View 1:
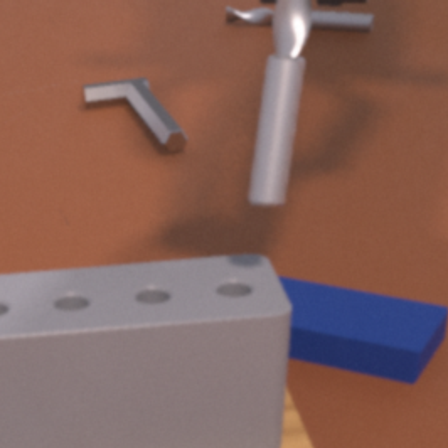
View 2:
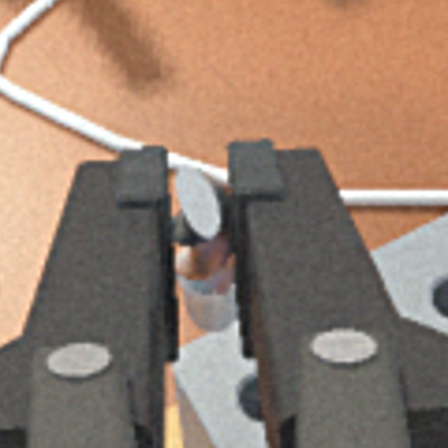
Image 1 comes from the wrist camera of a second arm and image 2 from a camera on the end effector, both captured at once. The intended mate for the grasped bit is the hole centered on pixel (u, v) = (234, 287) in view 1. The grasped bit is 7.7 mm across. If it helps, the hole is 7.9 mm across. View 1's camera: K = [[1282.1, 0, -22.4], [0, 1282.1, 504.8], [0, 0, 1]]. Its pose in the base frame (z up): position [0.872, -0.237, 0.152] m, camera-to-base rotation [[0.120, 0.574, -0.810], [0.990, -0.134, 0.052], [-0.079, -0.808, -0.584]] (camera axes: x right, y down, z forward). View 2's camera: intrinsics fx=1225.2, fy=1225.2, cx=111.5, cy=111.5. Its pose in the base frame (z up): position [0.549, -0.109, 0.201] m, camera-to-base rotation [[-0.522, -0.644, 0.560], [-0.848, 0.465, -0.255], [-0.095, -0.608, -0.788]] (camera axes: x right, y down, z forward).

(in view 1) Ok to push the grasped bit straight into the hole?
Not yet. Tilt the grasped bit's rear end 5° left and 19° towards the camera, pivoting on its bottom. Shift the grasped bit 5.9 mm left and 6.0 mm away from the camera. Then push it straight in.
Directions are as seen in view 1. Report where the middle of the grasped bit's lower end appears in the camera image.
[265, 205]
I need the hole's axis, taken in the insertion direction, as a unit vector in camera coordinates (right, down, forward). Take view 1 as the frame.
[0.08, 0.81, 0.58]
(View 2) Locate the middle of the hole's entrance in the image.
[263, 397]
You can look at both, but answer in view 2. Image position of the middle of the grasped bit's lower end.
[212, 307]
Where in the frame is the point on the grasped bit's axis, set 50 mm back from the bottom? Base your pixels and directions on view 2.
[202, 235]
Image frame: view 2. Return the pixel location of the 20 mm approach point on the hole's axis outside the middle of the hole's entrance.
[264, 339]
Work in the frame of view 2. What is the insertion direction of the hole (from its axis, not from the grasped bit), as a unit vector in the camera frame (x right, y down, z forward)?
[0.10, 0.61, 0.79]
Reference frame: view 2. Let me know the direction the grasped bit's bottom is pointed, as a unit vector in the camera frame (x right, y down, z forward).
[0.10, 0.31, 0.95]
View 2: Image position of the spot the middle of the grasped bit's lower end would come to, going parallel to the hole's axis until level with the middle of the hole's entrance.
[217, 373]
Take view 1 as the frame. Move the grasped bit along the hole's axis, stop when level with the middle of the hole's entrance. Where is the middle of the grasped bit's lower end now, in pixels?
[260, 300]
